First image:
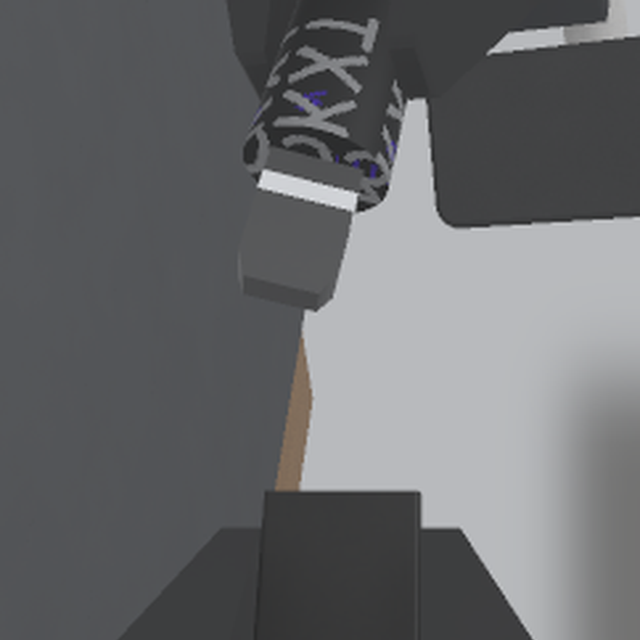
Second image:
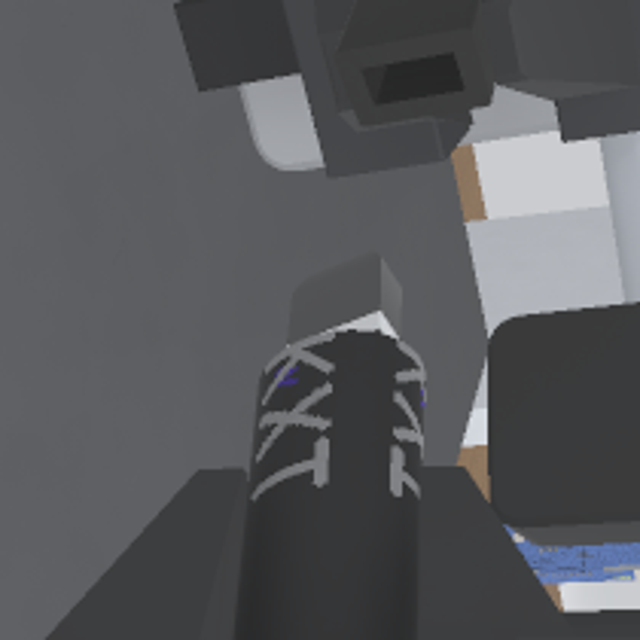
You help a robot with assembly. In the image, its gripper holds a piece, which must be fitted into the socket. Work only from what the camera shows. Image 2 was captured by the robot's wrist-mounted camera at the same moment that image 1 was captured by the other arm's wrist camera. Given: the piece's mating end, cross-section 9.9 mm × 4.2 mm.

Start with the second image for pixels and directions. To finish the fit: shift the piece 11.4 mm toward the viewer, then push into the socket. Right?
No. Swing the piece's rear end 8° to the left and 5° away from the viewer, pivoting on its tip. Turn it 10° clockwise, as seen from its rear end. Then make that move, and slide it straight in.
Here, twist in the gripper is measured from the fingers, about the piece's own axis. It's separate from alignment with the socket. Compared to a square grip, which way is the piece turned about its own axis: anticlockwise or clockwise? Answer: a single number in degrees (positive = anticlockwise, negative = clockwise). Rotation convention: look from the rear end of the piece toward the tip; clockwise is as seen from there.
26
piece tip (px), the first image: (280, 294)
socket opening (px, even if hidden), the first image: (345, 510)
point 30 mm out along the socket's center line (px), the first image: (354, 265)
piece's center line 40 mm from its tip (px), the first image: (360, 15)
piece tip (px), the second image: (348, 275)
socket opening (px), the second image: (413, 79)
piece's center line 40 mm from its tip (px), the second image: (327, 603)
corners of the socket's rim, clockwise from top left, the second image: (360, 69), (453, 52), (465, 90), (374, 105)
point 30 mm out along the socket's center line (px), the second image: (356, 266)
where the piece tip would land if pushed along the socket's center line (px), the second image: (382, 161)
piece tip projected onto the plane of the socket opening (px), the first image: (267, 467)
